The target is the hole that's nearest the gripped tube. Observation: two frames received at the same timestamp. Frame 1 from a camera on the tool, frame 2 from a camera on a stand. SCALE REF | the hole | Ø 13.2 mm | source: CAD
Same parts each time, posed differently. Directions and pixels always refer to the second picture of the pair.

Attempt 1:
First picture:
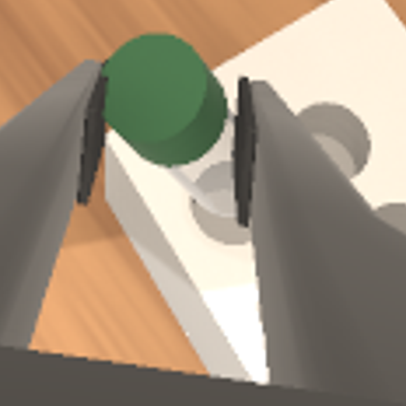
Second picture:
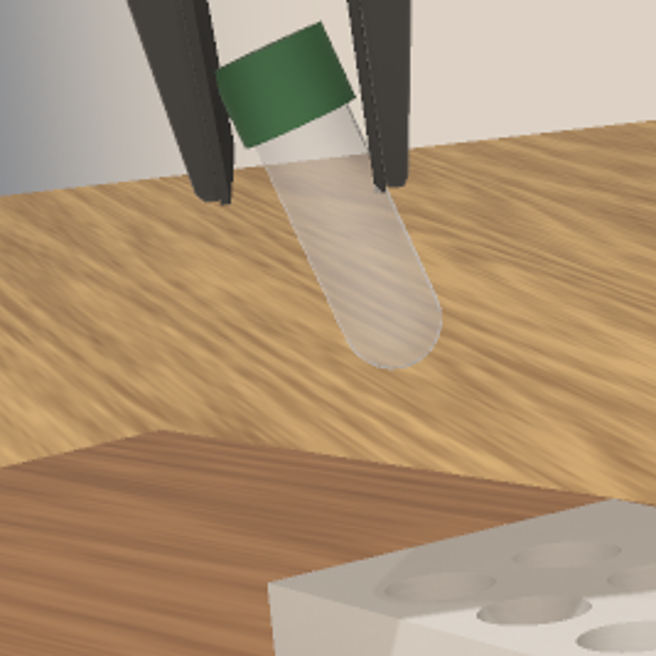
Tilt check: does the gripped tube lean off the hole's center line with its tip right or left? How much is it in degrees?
right, 19.5 deg
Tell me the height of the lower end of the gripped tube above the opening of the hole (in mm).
27.5 mm

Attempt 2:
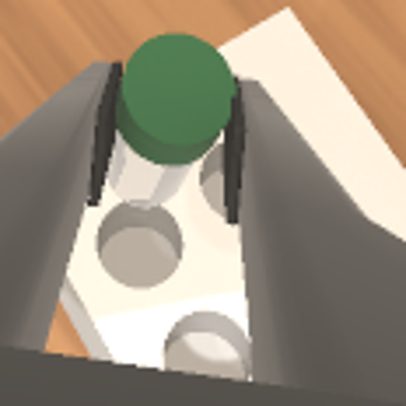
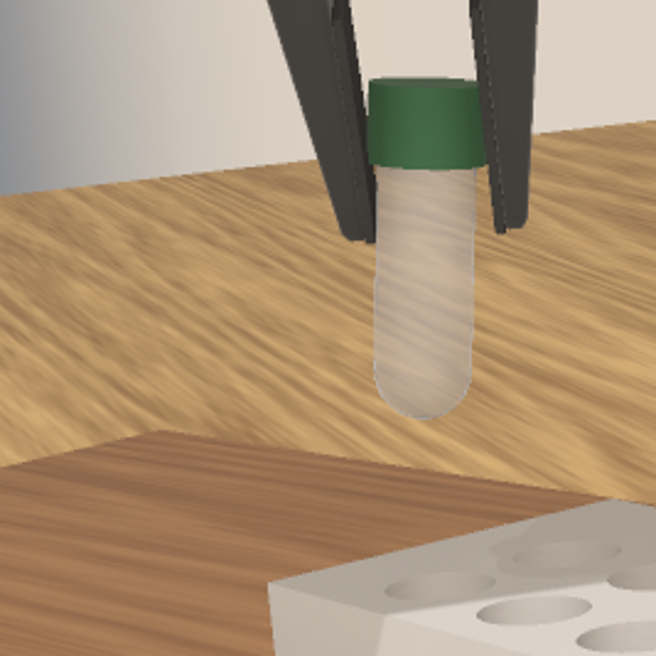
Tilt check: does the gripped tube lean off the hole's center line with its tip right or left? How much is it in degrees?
left, 6.3 deg
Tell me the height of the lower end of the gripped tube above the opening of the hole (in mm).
19.3 mm

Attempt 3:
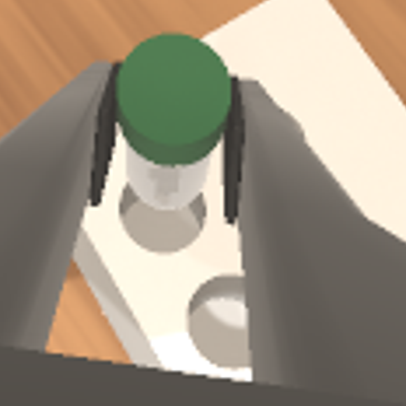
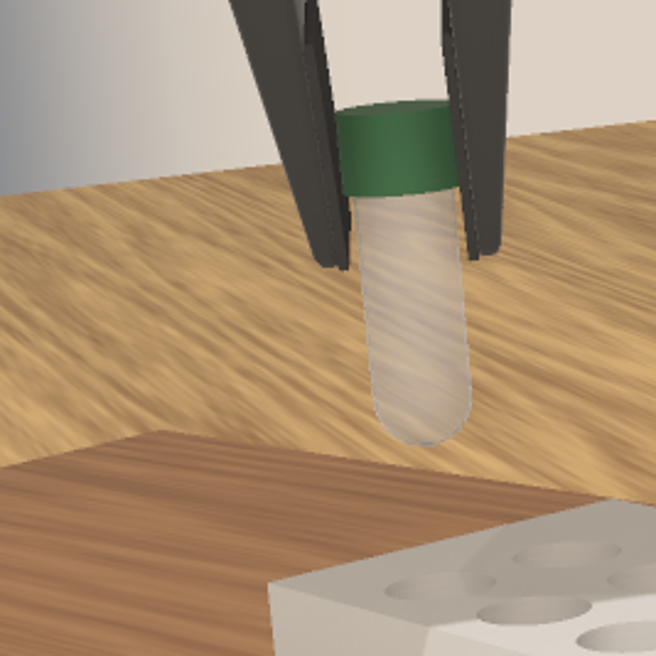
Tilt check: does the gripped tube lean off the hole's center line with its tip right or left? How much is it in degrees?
0.0 deg
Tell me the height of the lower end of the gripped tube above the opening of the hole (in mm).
17.1 mm

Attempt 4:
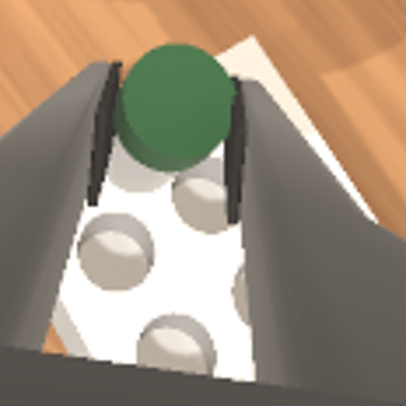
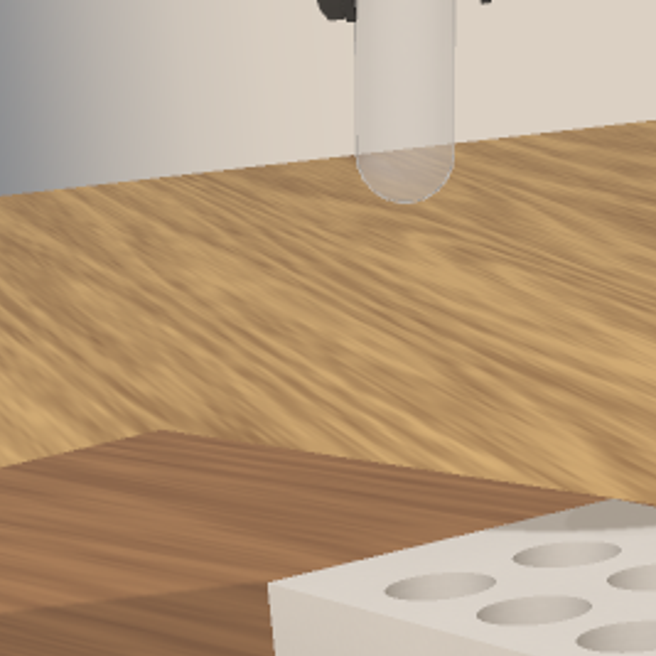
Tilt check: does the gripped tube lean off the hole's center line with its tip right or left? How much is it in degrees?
left, 5.2 deg
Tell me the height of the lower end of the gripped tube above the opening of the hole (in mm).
44.8 mm

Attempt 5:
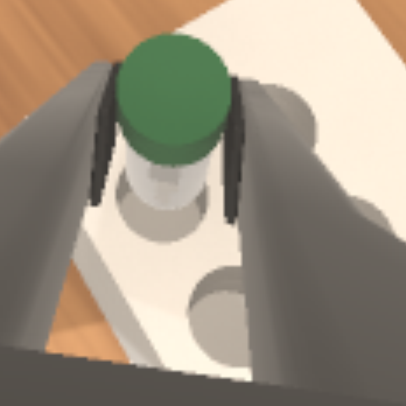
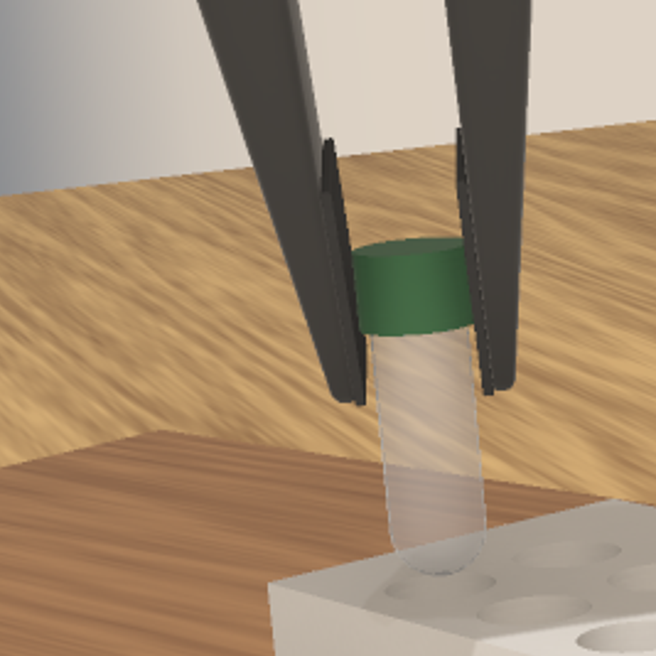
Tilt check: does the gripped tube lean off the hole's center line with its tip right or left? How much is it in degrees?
right, 0.2 deg
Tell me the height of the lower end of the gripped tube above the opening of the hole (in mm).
0.9 mm

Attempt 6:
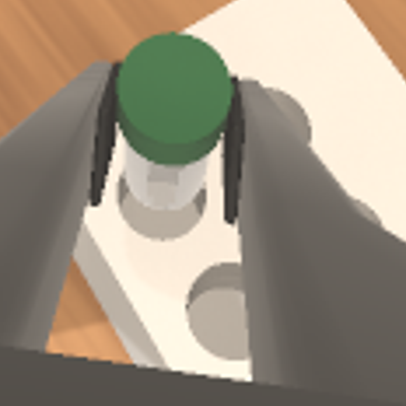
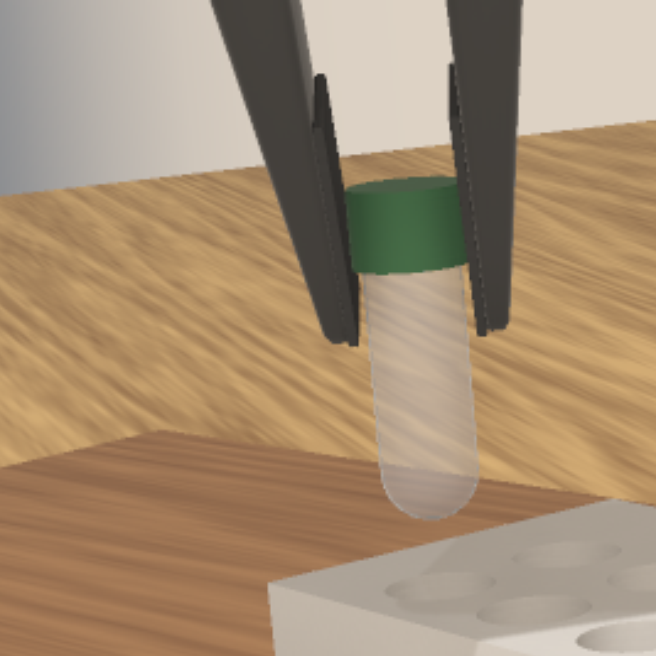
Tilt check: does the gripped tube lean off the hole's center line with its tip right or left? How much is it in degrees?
left, 0.3 deg
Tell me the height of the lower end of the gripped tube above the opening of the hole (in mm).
8.3 mm
